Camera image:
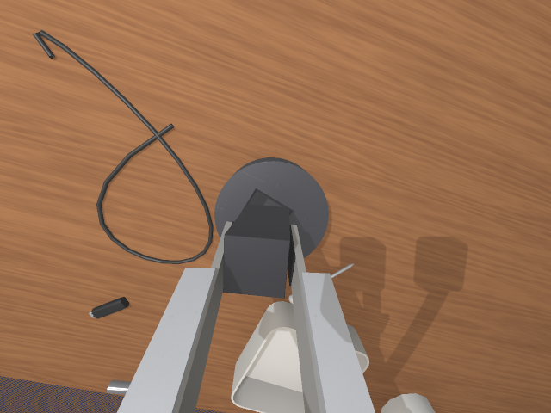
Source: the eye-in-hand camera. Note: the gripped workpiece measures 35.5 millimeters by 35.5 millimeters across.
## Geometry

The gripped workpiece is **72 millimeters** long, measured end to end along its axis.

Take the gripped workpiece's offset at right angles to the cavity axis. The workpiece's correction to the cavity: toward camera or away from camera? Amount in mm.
Toward camera, 3 mm.

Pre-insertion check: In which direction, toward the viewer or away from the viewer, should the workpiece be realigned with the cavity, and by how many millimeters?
Toward the viewer, 3 mm

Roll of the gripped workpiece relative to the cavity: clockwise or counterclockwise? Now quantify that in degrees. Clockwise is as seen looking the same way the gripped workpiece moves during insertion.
counterclockwise, 28°

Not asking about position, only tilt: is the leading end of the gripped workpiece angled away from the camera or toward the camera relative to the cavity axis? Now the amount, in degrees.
away, 4°

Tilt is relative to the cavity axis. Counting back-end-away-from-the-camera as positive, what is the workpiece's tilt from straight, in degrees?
-4 degrees
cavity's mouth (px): (263, 218)
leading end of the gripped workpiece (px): (267, 225)
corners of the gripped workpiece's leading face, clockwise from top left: (247, 204), (289, 207), (285, 245), (246, 242)
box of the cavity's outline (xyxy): [235, 191, 292, 244]
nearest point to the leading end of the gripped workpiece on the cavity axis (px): (263, 222)
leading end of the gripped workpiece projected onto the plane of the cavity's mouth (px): (267, 221)
